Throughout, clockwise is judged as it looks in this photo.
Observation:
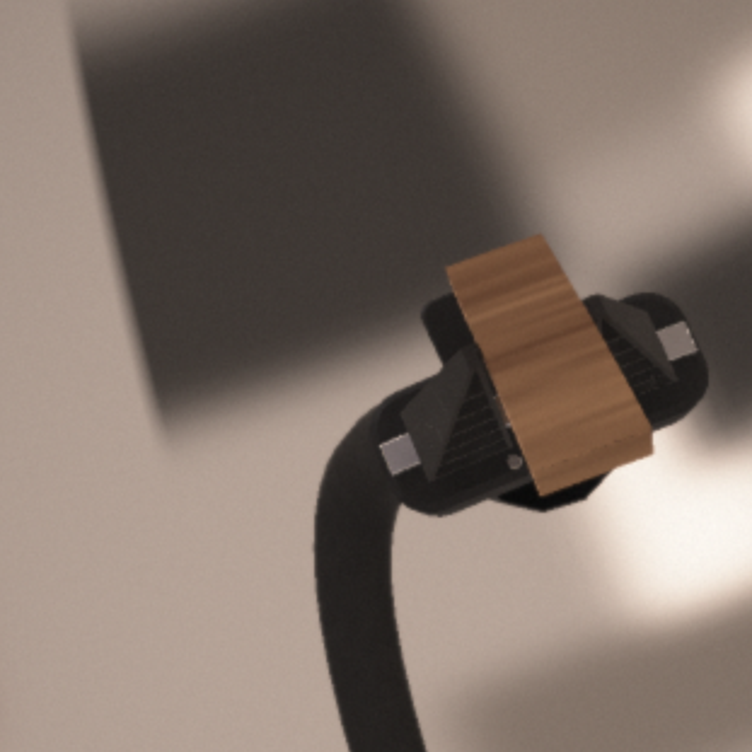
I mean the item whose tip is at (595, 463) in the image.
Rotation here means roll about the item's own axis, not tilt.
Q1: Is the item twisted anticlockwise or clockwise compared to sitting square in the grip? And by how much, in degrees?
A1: 2° clockwise
